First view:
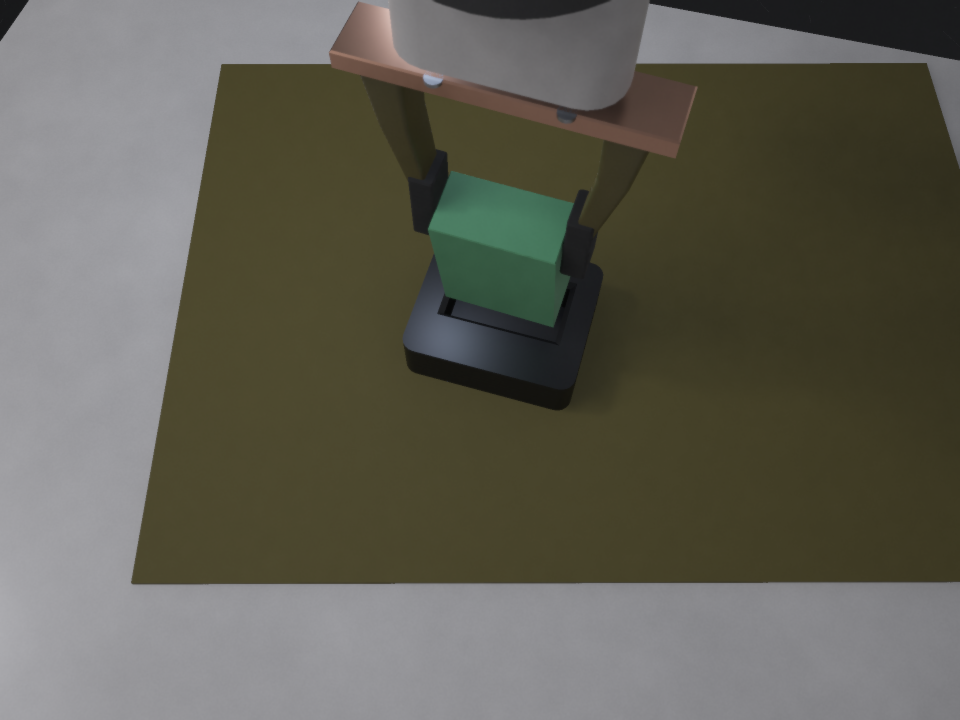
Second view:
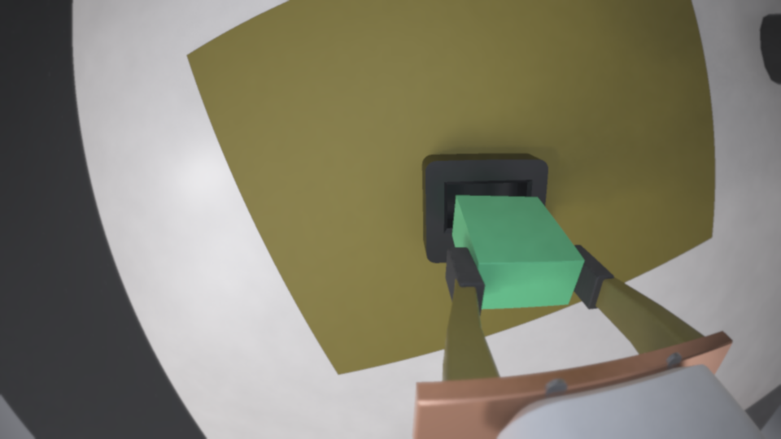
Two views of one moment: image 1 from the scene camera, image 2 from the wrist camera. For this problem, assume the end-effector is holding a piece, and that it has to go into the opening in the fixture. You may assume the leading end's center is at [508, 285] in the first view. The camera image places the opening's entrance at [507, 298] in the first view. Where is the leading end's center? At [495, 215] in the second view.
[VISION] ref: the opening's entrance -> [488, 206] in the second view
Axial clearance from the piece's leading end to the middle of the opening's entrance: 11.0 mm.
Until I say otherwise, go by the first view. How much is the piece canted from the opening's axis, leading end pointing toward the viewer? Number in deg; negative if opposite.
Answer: -8
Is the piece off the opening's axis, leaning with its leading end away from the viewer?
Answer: Yes
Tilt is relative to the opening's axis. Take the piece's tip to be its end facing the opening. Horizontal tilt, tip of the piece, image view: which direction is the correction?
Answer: Left
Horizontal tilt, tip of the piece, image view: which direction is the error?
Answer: Right
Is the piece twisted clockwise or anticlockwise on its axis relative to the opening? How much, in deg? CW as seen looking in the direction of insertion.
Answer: 3° clockwise
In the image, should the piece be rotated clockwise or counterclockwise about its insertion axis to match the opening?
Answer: counterclockwise
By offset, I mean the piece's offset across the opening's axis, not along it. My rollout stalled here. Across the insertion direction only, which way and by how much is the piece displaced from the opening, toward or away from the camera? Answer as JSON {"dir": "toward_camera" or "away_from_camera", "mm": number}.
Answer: {"dir": "toward_camera", "mm": 1}
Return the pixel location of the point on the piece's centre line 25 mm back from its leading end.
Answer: [505, 255]
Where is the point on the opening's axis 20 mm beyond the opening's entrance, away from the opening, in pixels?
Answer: [509, 269]
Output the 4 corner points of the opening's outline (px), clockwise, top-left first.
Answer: [462, 259], [570, 286], [555, 339], [443, 310]
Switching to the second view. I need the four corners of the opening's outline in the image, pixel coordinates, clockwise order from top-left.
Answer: [448, 185], [528, 183], [525, 225], [447, 229]
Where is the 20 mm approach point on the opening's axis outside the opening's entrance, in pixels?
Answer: [500, 220]
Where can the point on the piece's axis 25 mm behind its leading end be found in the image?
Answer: [508, 244]
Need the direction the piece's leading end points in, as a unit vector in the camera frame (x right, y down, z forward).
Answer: [0.02, -0.49, 0.87]
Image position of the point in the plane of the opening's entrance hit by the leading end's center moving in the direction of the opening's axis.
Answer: [489, 208]
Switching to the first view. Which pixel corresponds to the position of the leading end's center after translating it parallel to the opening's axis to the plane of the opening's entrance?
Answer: [507, 301]
